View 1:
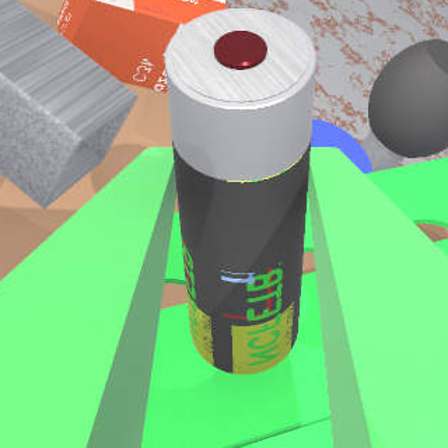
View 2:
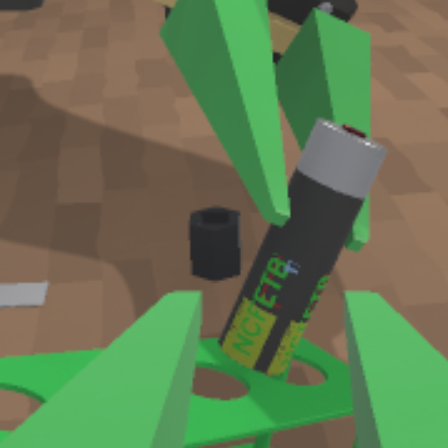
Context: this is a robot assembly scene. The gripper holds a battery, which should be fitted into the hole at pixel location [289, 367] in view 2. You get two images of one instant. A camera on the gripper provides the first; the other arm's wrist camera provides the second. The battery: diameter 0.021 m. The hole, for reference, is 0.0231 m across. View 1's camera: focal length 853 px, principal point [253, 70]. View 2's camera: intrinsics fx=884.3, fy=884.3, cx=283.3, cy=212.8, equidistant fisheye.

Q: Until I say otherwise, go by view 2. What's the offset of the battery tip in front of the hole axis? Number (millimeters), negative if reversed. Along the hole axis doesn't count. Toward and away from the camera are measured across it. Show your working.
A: View 2: tip at [251, 356], hole at [289, 367]
View 1: tip at [244, 324], hole at [172, 331]
Let g be the gap along the axis, d the offset away from view 2's camera, and s the offset to the right in view 2
s ≈ -11.8 mm
In view 2 it looks 0.5 mm out along the axis: 0.92 g + 0.38 d + 0.01 s = 0.5
In view 1 it looks 4.1 mm out along the axis: 0.48 g - 0.84 d + 0.27 s = 4.1
Solving: g = 3.4 mm, d = -6.7 mm
So: 6.7

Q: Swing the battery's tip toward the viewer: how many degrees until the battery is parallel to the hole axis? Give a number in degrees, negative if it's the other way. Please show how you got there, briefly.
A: If it were straight, the battery would be seen about 68° from end-on
It's seen about 70° from end-on
Its back end leans 70 - 68 = 2° away from the viewer, so its tip points toward the viewer
So: -2

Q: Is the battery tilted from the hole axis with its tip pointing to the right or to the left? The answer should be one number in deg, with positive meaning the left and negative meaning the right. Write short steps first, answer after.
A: Tip at [251, 356]
50 mm back along its center line: [323, 199]
If it were straight, that would be at [291, 190]
The difference has a component of 32.7 px to the right
At about 3.66 px/mm, that's 32.7 / 3.66 = 8.9 mm
Its back end leans asin(8.9 / 50) = 10° that way, so its tip points to the left
So: 10
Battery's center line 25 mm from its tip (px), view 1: [243, 247]
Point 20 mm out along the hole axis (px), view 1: [185, 276]
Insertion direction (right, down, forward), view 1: [-0.18, 0.70, 0.69]
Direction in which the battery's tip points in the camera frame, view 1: [0.00, 0.74, 0.68]
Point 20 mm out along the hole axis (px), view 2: [306, 306]
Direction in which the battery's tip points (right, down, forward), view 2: [-0.40, 0.90, 0.18]
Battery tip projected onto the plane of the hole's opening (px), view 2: [248, 366]
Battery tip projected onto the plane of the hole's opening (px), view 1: [241, 333]
